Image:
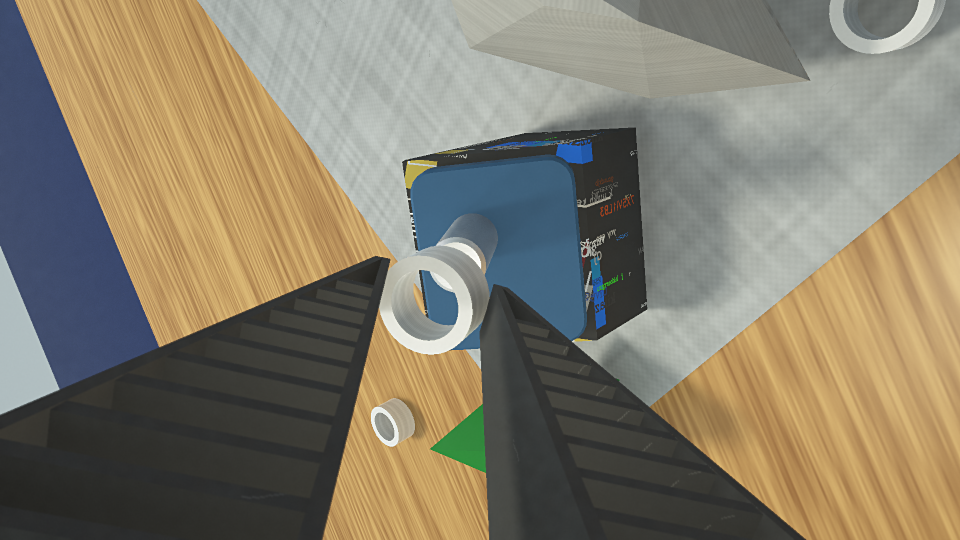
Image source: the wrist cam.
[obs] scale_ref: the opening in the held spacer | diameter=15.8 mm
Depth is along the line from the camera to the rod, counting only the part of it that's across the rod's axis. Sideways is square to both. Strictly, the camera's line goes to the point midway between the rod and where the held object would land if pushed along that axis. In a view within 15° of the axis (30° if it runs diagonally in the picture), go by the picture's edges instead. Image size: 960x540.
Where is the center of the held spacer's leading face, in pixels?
(444, 292)

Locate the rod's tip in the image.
(456, 266)

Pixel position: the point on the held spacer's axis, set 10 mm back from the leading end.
(427, 304)

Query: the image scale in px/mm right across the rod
3.9

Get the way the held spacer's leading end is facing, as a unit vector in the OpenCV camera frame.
[0.33, -0.22, 0.92]

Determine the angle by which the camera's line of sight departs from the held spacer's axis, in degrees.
27.1 degrees

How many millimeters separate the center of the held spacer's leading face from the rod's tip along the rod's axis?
19.4 mm

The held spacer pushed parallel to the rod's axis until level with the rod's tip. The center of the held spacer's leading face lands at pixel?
(457, 269)

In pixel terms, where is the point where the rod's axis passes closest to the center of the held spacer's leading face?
(443, 289)

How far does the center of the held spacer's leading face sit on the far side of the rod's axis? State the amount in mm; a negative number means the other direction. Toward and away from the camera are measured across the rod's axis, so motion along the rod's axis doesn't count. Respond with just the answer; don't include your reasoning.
0.5

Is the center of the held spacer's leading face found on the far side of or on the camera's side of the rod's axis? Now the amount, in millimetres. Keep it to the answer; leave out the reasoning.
far side, 0.5 mm

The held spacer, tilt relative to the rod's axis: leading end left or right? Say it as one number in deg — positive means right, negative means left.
12.0

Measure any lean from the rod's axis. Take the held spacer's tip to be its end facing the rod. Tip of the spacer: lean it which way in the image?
Left

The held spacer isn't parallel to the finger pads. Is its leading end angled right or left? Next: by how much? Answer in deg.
right, 22.7 degrees

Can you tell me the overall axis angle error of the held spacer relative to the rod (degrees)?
12.6 degrees
